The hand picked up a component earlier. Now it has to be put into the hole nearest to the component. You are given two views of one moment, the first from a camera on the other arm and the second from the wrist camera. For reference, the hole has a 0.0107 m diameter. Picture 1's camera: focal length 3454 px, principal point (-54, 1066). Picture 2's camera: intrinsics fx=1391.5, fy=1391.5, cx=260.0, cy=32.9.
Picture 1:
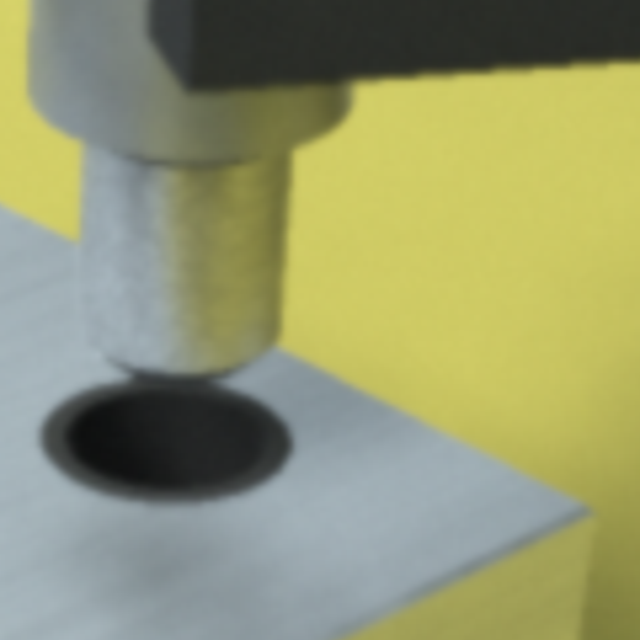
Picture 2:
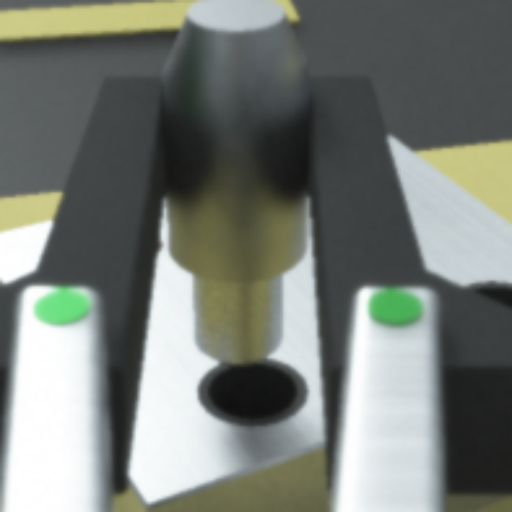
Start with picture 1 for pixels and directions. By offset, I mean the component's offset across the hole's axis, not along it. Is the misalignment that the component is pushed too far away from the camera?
No
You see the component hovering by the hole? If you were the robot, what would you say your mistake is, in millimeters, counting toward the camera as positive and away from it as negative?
+1.7 mm
